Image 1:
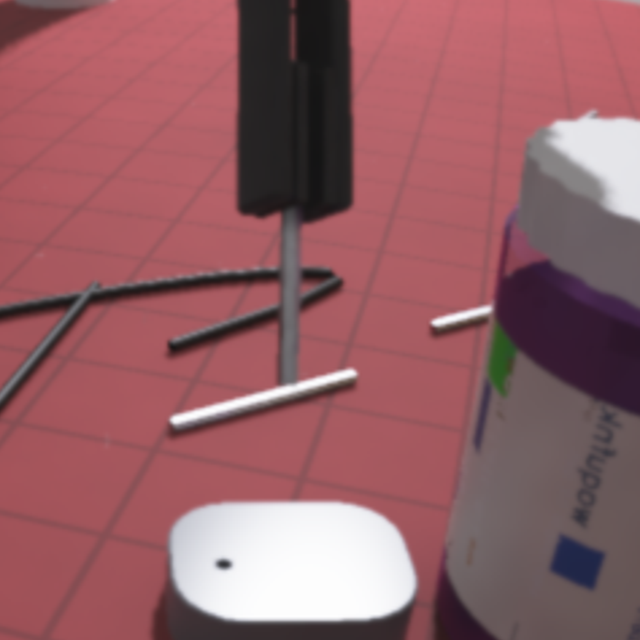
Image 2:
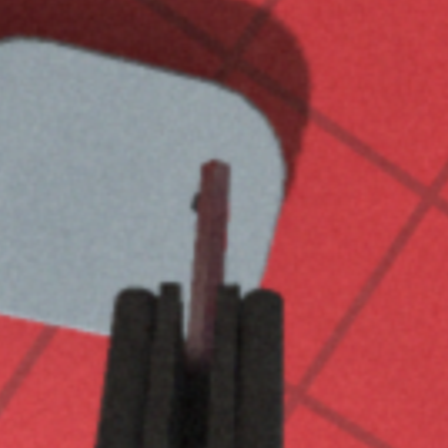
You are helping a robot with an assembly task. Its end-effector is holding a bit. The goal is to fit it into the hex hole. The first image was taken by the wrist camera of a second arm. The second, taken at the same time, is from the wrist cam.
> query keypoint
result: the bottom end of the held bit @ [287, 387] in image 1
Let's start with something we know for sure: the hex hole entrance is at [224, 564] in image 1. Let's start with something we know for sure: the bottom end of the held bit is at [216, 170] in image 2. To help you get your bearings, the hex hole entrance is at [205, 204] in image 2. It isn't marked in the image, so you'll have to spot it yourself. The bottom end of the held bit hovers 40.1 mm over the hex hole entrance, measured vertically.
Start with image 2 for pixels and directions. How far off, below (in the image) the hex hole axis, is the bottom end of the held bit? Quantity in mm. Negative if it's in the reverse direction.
-8.0
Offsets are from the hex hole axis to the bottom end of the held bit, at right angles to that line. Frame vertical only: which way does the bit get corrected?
Toward the bottom
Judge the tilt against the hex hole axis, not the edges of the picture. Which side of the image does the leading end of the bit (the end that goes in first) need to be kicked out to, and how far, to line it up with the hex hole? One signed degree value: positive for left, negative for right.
10.8°
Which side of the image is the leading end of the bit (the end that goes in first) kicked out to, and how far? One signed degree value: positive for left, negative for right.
-10.8°
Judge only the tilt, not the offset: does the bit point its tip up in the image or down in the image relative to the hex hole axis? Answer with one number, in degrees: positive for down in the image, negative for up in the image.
-30.9
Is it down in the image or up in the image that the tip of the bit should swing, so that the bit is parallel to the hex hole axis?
down
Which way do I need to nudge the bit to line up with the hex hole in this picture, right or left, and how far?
Right, 4.7 mm
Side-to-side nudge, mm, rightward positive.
4.7 mm
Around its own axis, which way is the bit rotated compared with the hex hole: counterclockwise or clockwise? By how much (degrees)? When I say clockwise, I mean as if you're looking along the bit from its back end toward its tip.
Hard to tell from this view: somewhere between 0.0° and 29.0° counterclockwise. A closer look or another angle would help.
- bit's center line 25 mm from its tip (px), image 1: [291, 229]
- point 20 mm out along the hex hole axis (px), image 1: [232, 471]
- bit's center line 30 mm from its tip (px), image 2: [201, 372]
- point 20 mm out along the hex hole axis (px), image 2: [231, 223]
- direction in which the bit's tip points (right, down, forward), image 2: [-0.06, -0.66, 0.75]
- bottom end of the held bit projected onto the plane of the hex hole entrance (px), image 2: [166, 142]
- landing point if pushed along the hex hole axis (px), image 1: [264, 587]
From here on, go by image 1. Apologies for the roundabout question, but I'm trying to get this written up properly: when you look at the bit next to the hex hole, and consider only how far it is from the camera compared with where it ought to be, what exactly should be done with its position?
Move it farther from the camera
